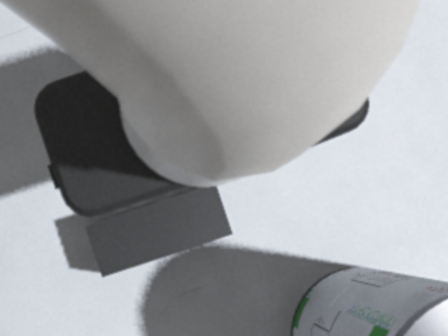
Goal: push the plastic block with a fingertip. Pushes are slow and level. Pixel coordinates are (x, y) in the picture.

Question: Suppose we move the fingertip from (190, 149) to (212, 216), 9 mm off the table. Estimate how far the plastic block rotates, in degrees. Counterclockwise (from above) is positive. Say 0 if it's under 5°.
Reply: -37
